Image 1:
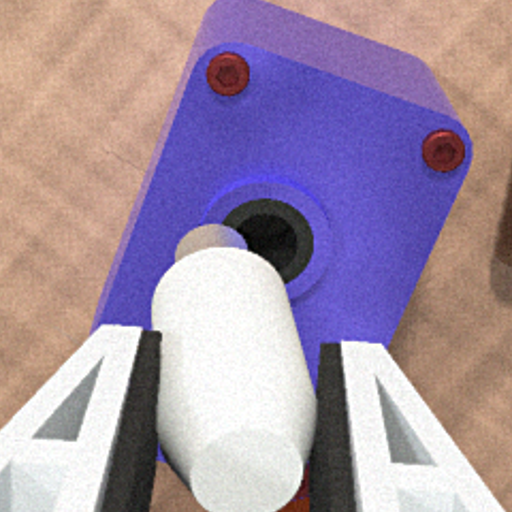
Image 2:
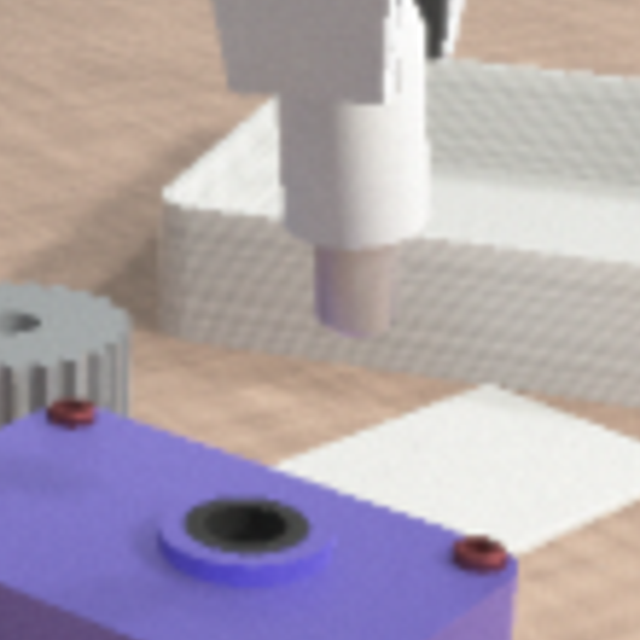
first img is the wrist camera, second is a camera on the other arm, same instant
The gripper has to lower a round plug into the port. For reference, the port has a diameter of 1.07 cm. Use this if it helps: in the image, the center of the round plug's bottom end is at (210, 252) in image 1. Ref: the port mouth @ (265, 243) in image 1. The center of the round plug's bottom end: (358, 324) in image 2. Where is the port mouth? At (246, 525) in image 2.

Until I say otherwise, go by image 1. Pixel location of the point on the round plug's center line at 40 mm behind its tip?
(242, 448)
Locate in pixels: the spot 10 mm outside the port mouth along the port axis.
(265, 272)
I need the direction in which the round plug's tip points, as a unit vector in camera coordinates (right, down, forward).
[-0.11, -0.32, 0.94]
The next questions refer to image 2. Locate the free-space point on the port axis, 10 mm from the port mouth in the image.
(249, 451)
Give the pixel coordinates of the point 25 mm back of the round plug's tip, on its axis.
(352, 131)
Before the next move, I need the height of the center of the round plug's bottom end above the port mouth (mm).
25.3 mm
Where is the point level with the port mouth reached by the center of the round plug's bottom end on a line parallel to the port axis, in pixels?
(346, 512)
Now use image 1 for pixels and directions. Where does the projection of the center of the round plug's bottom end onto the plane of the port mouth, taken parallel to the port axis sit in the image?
(217, 181)
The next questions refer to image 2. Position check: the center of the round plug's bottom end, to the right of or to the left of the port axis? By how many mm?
Right, 12.4 mm
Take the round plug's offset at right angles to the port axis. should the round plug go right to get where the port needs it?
no
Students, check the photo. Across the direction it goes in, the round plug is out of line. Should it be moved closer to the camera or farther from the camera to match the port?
Closer
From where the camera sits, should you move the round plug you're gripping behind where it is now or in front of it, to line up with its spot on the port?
In front
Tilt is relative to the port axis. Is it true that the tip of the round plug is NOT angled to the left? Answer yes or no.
yes
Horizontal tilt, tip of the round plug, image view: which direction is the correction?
Left
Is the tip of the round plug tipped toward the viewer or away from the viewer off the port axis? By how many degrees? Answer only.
Away, 6 degrees
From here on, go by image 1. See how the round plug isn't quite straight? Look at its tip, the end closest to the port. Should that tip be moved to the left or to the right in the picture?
Right
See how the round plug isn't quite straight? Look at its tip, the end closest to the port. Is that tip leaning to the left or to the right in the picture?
Left
